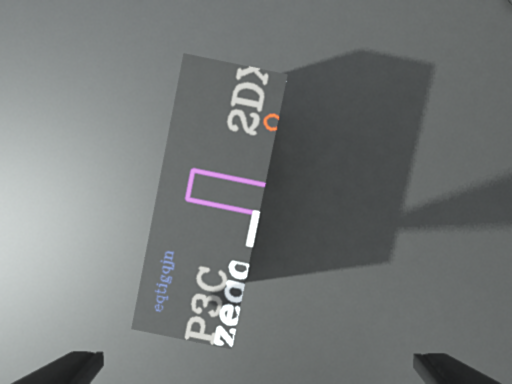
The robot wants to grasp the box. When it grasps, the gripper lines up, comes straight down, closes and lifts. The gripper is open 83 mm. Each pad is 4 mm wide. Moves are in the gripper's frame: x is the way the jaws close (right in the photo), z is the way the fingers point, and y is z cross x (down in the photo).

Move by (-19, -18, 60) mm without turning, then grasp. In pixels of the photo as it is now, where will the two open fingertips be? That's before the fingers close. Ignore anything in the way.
(109, 248) and (313, 249)

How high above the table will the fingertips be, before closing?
59 mm

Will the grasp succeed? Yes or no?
Yes

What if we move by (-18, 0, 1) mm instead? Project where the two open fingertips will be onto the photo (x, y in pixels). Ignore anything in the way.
(38, 356) and (344, 358)

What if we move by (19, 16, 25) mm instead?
(191, 373) and (444, 375)

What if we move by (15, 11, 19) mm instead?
(172, 365) and (437, 367)
